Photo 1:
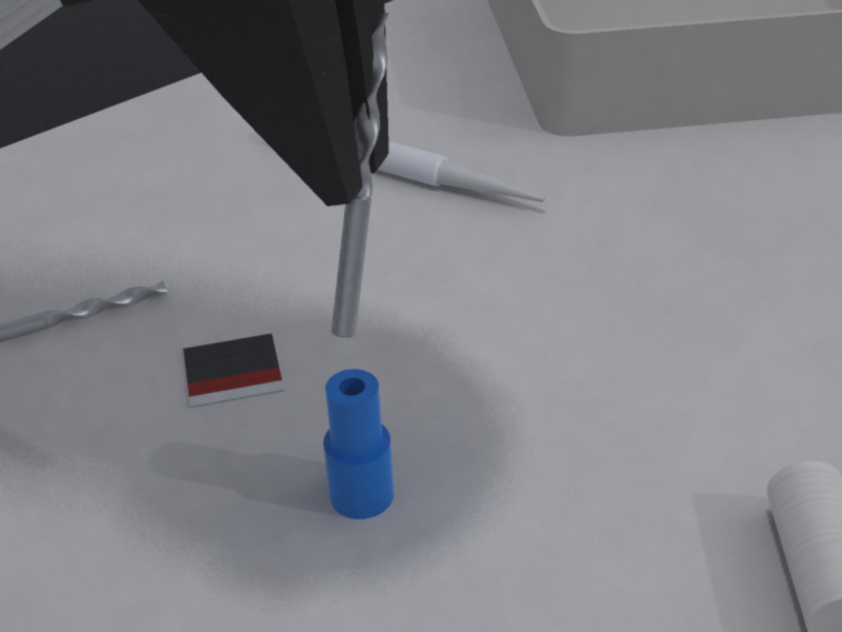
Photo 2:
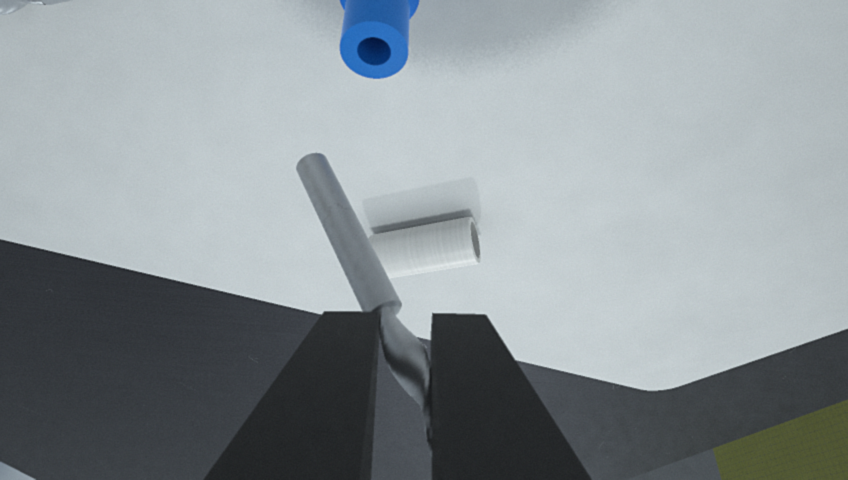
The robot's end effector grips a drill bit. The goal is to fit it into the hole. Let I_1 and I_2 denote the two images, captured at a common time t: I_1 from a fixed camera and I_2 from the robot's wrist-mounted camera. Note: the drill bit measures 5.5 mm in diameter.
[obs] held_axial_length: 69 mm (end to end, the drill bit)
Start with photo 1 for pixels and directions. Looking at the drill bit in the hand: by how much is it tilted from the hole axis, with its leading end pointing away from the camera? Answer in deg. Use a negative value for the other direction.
-24

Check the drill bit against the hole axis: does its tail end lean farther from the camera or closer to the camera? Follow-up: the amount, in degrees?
24 degrees farther

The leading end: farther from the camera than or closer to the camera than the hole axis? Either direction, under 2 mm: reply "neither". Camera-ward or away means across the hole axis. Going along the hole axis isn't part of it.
Closer
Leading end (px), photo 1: (343, 334)
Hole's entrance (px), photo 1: (352, 386)
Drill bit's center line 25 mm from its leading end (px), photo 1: (355, 223)
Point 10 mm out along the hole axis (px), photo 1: (349, 355)
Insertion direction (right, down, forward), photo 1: [0.03, 0.78, 0.63]
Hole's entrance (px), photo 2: (374, 51)
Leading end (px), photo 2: (310, 162)
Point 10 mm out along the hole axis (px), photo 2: (370, 87)
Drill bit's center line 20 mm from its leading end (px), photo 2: (355, 253)
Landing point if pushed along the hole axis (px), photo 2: (326, 66)
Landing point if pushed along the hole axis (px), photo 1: (350, 415)
